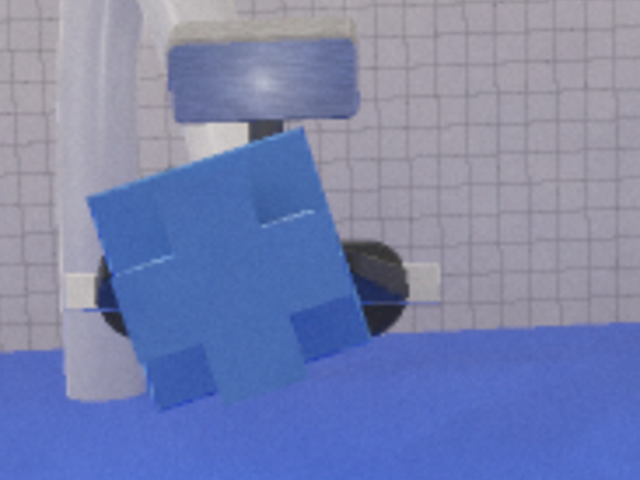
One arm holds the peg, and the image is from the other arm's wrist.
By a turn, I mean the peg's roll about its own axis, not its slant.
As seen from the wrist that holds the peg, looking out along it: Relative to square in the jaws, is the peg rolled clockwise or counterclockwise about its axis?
Clockwise

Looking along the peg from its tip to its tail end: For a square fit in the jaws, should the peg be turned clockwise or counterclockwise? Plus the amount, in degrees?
Clockwise, 17°

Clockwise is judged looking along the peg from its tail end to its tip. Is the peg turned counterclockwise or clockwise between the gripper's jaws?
Clockwise

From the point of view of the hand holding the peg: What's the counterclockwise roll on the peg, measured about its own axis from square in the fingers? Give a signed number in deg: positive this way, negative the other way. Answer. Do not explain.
-17

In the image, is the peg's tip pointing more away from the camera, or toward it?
Toward
